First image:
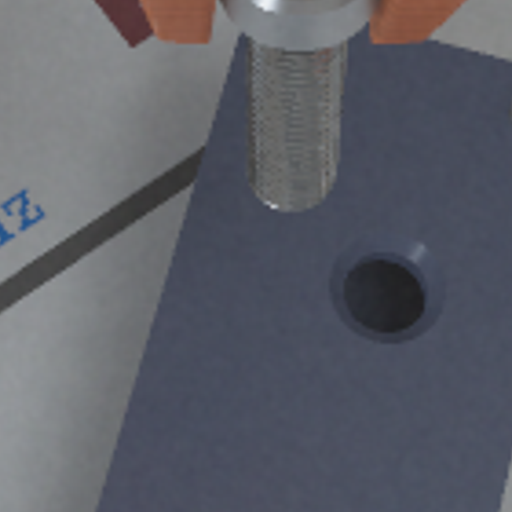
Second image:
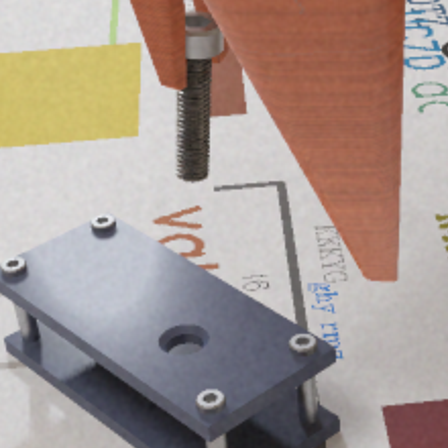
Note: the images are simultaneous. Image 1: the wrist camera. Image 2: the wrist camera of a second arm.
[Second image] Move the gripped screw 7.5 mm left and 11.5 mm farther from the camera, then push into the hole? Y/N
No. That move goes the wrong way. Swing the gripped screw's back end 8 degrees left, pivoting on its leading end. Shift the gripped screw 7.5 mm left and 11.5 mm closer to the camera. Then guide it straight in.
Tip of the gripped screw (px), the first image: (291, 174)
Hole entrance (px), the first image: (387, 287)
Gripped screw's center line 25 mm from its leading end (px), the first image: (297, 29)
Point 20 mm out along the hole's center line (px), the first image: (413, 227)
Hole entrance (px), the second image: (183, 339)
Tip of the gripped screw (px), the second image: (192, 174)
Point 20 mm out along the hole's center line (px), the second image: (173, 272)
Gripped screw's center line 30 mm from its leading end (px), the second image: (194, 55)
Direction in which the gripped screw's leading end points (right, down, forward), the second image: [-0.11, 0.78, 0.62]
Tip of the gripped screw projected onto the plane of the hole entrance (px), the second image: (210, 308)
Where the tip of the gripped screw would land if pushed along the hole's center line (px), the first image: (261, 300)
